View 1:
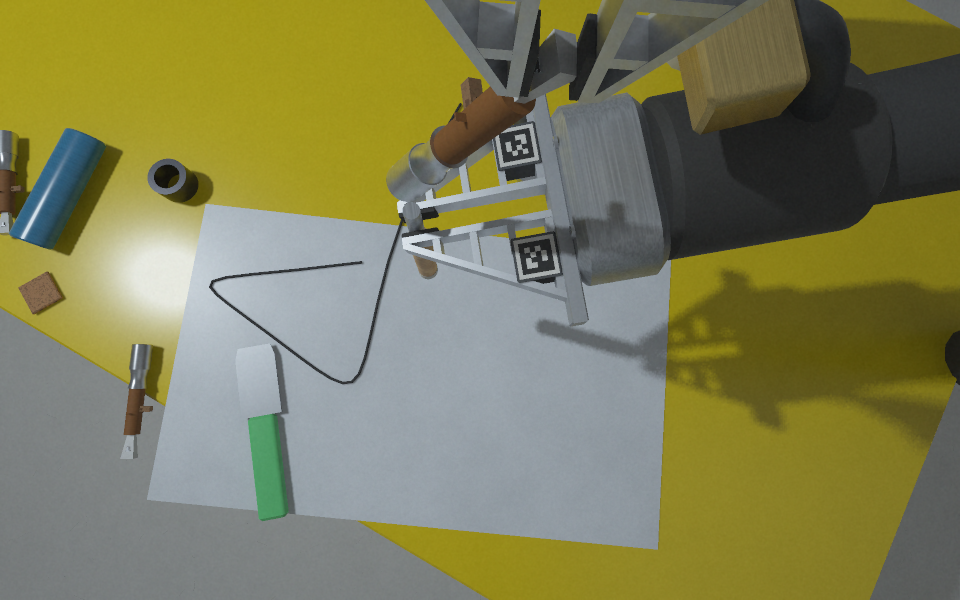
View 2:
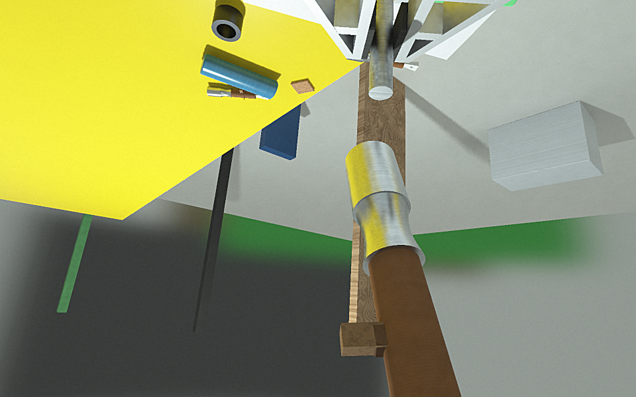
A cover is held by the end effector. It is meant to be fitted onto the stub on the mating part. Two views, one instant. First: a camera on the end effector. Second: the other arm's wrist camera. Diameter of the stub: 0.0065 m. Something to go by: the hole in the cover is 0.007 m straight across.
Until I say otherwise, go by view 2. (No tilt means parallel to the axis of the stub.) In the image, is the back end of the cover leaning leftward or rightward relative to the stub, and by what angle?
Rightward, 10°

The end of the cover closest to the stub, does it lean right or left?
It leans left.

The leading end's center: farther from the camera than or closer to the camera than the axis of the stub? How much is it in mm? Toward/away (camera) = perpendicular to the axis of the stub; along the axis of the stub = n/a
Closer, 0.4 mm

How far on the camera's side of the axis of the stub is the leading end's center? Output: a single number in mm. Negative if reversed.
+0.4

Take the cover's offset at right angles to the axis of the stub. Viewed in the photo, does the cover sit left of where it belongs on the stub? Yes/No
Yes

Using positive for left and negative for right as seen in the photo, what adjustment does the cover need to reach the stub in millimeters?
-2.5 mm

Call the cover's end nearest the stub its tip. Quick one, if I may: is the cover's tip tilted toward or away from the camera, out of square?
Away

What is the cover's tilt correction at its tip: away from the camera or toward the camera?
The tip needs 27° toward the camera.
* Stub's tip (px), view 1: (411, 210)
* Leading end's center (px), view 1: (404, 182)
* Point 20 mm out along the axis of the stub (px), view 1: (405, 190)
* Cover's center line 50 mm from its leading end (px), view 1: (487, 117)
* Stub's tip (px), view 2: (380, 93)
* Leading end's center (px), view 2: (369, 160)
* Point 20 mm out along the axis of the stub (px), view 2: (379, 161)
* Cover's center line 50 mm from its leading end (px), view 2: (419, 371)
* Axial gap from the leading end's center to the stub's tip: 20.0 mm
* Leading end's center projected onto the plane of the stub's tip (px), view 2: (371, 92)
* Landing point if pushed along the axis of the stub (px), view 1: (410, 204)

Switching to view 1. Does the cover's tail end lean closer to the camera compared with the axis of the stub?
Yes

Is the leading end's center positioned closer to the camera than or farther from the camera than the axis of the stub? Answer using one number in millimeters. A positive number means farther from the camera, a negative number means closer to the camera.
+2.5

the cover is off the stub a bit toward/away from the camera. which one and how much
away, 2.5 mm
